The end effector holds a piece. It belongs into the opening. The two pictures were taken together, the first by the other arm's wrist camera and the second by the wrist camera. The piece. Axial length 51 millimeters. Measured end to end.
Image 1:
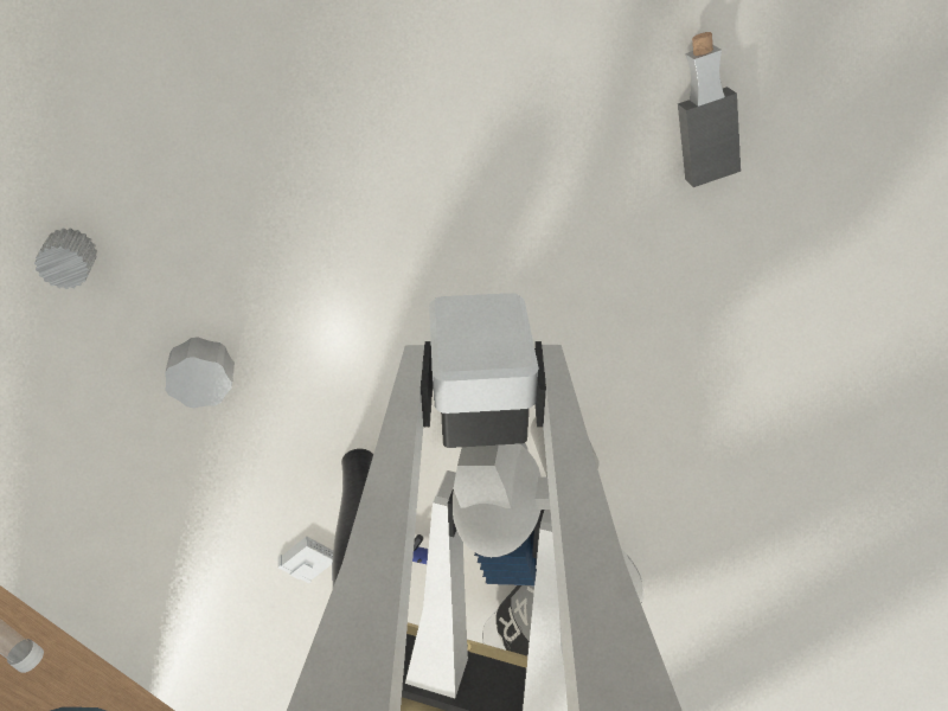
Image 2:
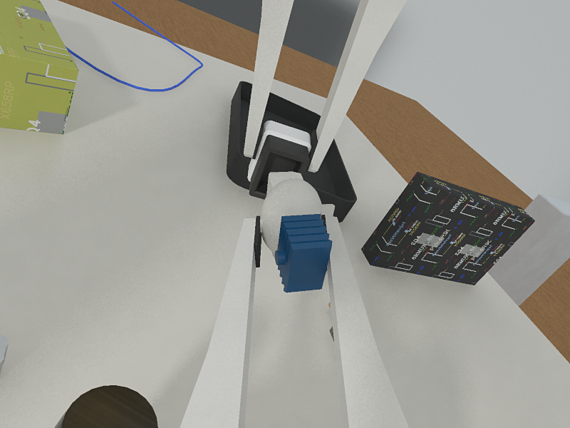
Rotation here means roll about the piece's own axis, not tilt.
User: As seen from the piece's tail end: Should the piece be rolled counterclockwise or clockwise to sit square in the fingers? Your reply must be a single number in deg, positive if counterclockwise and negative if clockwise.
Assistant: 7
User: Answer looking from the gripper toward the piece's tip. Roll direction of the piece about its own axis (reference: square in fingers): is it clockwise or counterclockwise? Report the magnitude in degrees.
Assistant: 7° clockwise
